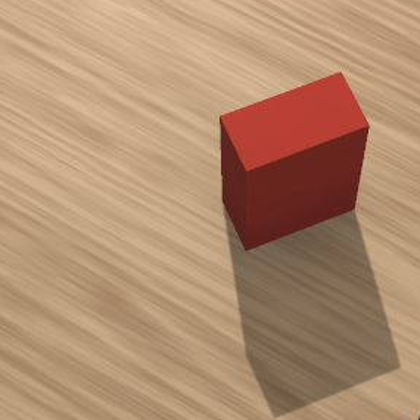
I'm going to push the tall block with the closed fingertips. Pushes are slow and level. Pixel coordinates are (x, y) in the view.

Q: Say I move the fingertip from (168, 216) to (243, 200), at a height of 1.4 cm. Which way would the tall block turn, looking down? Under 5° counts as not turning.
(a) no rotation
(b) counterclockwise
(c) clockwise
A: a
